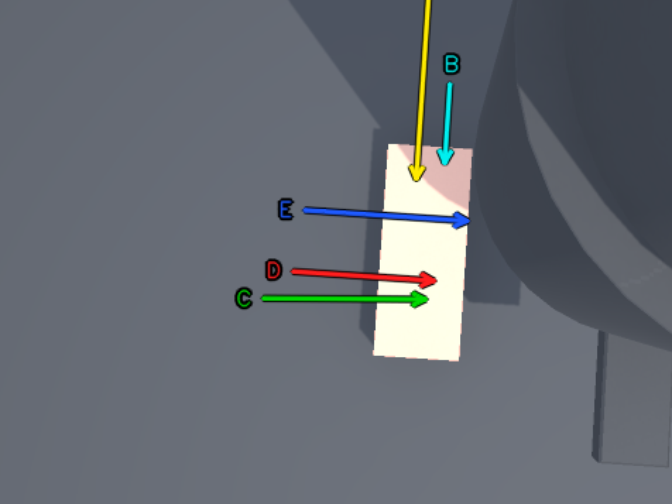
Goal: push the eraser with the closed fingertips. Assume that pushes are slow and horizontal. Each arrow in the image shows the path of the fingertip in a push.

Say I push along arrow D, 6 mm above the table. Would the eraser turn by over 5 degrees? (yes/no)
yes
